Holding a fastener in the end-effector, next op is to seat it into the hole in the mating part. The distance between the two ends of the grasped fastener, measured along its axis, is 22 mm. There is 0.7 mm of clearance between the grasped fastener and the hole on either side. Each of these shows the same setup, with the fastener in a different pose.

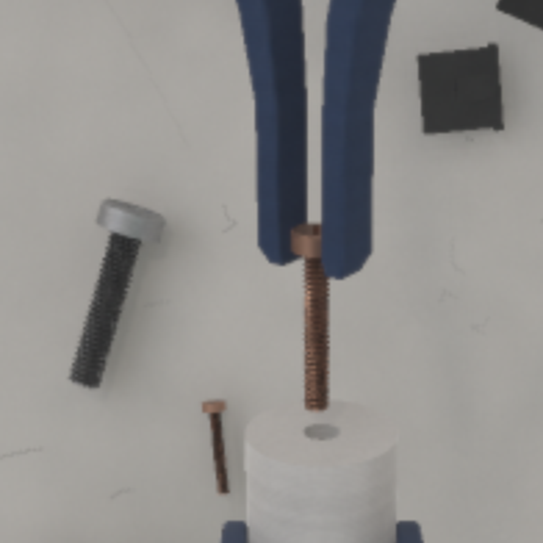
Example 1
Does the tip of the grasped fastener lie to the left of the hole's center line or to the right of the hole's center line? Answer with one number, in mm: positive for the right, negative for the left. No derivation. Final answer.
-1

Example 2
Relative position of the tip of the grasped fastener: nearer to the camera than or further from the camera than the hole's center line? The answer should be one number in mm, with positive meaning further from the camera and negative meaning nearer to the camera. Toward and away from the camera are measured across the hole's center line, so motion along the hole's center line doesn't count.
0

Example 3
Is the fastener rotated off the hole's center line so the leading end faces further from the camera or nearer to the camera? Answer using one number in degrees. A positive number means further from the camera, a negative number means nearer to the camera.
0

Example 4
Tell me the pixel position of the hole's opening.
(321, 431)

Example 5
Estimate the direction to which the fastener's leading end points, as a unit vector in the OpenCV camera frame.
[0.00, 0.91, 0.42]

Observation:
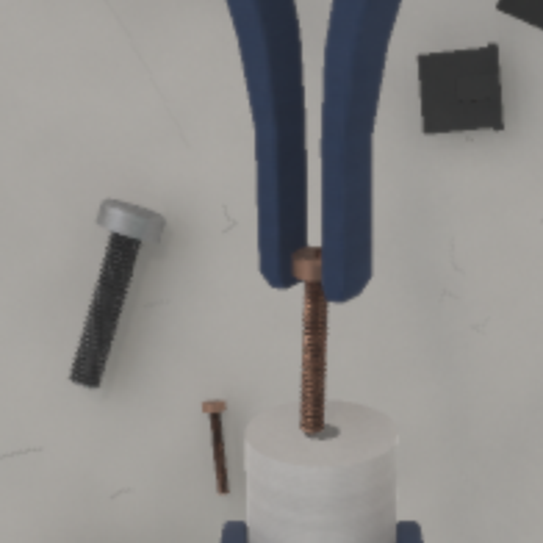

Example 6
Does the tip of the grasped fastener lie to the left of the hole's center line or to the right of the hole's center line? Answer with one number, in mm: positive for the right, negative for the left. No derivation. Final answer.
-1

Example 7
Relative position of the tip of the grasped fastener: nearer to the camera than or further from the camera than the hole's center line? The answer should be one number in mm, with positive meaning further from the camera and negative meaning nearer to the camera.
0

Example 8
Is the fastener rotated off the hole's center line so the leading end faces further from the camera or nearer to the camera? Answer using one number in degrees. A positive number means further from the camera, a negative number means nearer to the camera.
0

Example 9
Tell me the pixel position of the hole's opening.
(321, 431)

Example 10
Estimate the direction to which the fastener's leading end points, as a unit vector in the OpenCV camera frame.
[-0.03, 0.91, 0.42]

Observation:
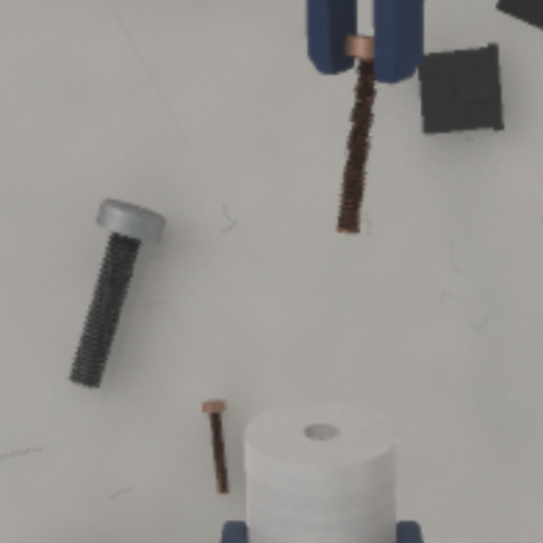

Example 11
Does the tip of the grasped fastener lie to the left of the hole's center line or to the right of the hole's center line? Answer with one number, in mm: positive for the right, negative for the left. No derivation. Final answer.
+3

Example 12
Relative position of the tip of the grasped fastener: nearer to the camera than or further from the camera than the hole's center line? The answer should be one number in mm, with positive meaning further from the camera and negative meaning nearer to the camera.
+4

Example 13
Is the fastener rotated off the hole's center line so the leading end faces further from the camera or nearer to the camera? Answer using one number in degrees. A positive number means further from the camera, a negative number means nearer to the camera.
-10

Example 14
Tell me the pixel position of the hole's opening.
(321, 431)

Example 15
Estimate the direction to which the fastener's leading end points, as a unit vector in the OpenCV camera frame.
[-0.12, 0.96, 0.25]

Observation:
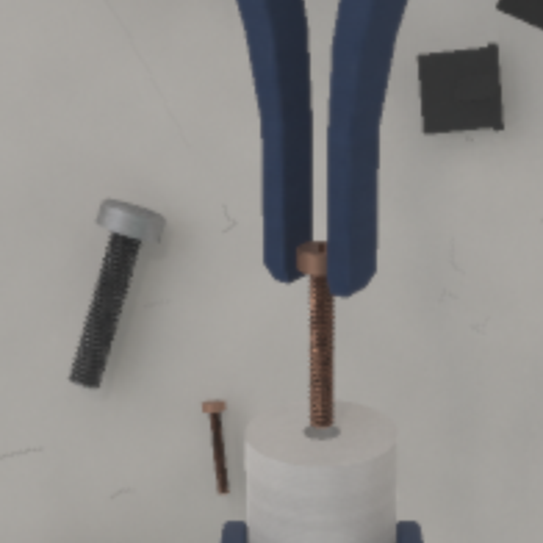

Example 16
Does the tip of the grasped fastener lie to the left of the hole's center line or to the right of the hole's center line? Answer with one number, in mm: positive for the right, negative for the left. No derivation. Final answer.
0

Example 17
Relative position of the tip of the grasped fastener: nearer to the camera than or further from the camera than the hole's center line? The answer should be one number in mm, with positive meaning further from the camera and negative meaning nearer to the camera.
0

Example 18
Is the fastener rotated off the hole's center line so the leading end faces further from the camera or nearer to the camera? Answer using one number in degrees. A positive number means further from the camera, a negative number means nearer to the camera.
0

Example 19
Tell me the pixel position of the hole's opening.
(321, 431)

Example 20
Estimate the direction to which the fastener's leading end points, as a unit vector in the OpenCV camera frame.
[0.00, 0.91, 0.42]

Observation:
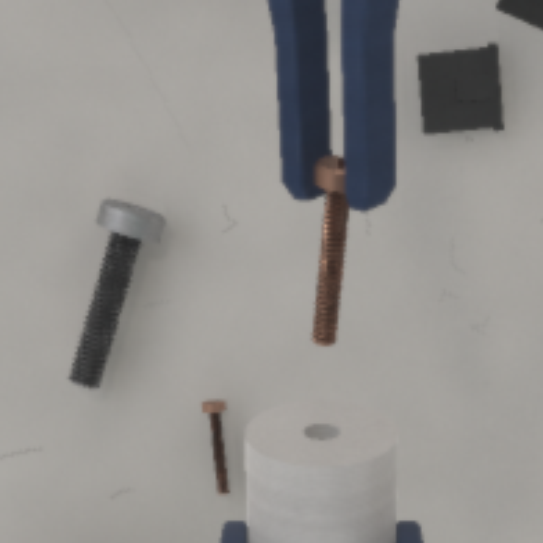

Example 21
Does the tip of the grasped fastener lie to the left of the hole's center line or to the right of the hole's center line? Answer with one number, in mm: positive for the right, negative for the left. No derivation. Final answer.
0

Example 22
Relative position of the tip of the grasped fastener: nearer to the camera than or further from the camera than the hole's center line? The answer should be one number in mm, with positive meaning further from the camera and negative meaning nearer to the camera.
+3

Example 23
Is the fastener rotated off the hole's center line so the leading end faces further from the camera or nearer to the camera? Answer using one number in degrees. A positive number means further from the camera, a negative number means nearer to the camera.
+4

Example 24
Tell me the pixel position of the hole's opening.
(321, 431)

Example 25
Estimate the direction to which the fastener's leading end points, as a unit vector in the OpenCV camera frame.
[-0.09, 0.88, 0.47]

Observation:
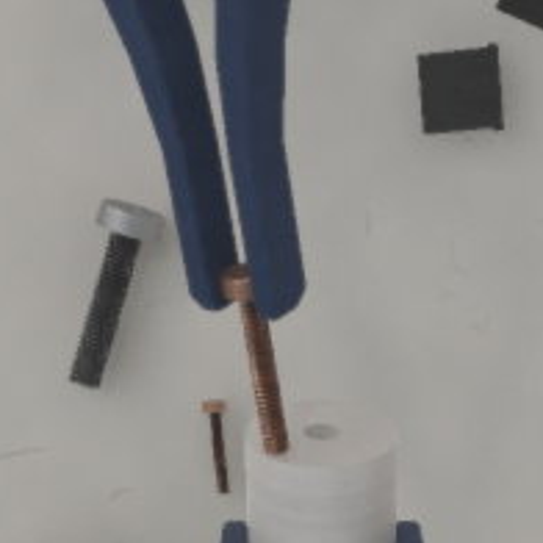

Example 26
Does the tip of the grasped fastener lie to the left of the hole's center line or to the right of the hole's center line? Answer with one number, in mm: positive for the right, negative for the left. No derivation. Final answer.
-5

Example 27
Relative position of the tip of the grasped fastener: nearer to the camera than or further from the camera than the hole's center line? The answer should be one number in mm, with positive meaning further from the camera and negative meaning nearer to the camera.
-8

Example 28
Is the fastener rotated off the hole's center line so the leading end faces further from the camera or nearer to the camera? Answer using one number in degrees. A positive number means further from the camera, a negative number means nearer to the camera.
+1

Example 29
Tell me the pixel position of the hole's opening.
(321, 431)

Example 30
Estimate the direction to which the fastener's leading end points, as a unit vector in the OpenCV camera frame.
[0.14, 0.89, 0.43]

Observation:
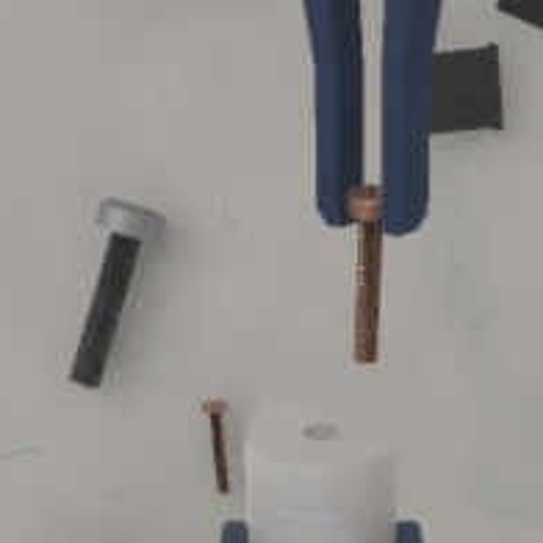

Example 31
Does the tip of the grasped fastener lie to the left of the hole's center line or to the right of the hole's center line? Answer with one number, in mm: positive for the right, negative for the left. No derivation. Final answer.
+5

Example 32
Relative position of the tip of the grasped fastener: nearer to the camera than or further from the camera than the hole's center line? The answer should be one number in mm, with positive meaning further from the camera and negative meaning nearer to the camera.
+8

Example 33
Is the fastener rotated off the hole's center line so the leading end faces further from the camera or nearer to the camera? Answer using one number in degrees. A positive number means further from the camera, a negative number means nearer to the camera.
+6

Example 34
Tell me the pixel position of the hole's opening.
(321, 431)

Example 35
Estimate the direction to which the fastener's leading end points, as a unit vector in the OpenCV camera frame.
[-0.02, 0.86, 0.51]

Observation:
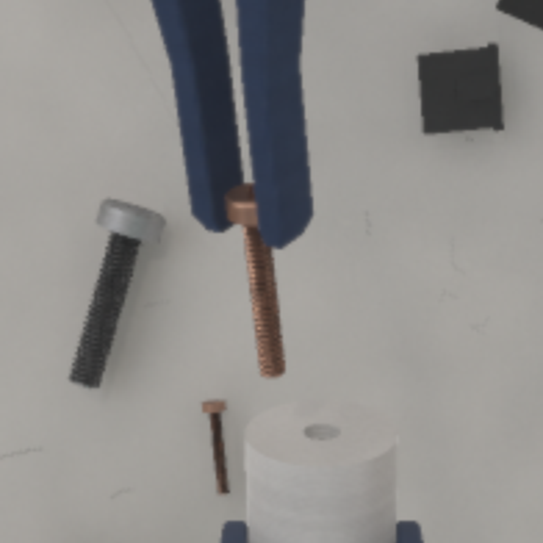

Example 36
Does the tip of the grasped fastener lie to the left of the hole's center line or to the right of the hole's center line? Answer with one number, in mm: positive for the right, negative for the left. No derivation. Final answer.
-6

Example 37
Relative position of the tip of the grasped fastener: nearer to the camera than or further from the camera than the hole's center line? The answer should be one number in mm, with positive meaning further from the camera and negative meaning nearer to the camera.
-7

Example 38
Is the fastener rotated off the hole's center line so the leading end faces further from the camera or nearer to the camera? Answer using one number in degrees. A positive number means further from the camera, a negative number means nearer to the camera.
+9

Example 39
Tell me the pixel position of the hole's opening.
(321, 431)

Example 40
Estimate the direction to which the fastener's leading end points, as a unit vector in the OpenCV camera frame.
[0.08, 0.83, 0.55]
